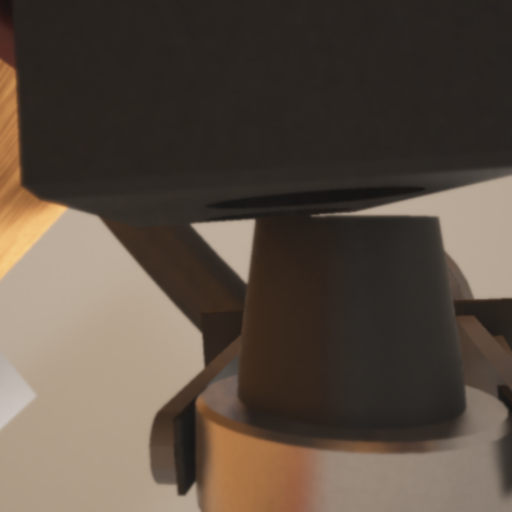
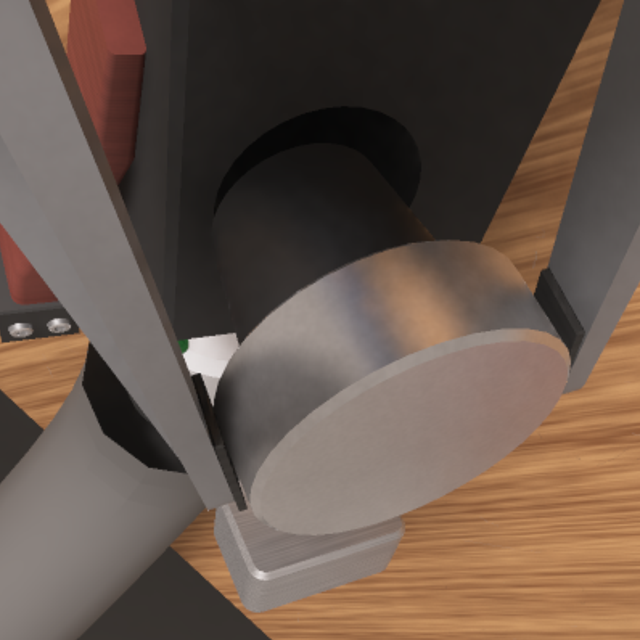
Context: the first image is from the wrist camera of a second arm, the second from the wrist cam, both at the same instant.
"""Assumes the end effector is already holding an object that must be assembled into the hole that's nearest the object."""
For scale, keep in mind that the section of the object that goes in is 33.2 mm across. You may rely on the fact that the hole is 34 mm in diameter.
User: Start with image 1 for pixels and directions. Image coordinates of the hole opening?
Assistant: (312, 198)

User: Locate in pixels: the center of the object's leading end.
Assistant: (344, 218)

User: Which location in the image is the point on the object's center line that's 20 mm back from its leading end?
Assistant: (346, 348)

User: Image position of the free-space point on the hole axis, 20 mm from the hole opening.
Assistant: (323, 327)

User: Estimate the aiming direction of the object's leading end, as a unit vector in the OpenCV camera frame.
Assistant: [0.00, -1.00, 0.07]

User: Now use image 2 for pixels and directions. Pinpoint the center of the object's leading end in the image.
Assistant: (298, 219)

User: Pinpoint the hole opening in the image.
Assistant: (320, 200)

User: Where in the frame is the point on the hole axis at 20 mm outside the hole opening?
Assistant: (363, 299)

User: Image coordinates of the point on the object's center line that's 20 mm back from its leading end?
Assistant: (349, 319)

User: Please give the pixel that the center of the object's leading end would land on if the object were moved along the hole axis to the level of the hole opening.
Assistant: (291, 203)

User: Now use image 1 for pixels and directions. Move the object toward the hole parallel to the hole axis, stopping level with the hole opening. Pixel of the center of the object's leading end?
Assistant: (342, 196)

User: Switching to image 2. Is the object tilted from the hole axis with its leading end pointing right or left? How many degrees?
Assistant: 4 degrees left

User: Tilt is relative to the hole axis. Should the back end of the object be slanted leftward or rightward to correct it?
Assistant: It should be slanted leftward.

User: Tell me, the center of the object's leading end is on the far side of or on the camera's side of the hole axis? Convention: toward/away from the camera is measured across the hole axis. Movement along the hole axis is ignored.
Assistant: camera's side

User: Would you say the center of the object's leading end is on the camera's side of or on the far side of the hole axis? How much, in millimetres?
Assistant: 2 mm to the camera's side

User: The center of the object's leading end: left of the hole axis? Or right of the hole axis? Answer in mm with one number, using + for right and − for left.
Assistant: -4

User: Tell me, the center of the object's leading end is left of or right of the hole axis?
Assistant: left
